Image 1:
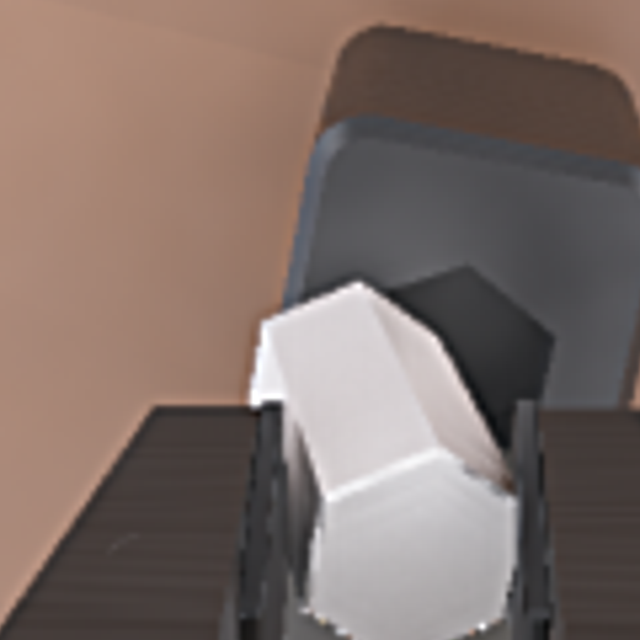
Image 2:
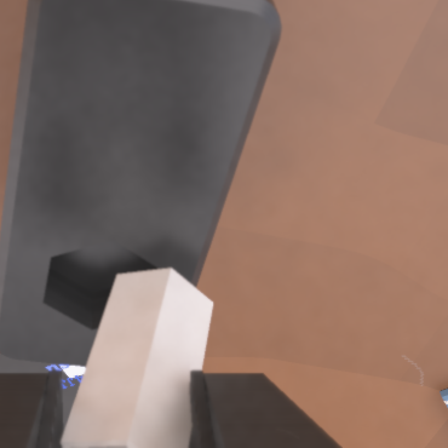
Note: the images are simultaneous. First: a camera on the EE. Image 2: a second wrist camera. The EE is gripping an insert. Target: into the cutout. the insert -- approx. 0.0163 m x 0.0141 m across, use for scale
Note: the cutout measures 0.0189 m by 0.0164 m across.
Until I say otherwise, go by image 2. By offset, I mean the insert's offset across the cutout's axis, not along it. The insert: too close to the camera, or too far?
Too far

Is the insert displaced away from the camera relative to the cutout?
Yes

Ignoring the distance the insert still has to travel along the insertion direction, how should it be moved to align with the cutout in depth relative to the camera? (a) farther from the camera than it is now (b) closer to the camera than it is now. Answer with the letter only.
b

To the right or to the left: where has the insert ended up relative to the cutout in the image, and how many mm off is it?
To the right, 8.4 mm

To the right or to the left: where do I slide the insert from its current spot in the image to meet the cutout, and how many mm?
To the left, 8.4 mm

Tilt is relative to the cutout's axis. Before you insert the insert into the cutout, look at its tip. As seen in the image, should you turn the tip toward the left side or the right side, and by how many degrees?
The left side, 13 degrees

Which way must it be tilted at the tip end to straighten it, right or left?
left

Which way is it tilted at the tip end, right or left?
right

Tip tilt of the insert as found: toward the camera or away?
As found, the tip is tilted 2° away from the camera.

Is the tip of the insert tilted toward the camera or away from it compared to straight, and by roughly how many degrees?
Away from the camera, 2°

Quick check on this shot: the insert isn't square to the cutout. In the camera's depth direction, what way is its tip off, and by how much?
Away from the camera, 2°
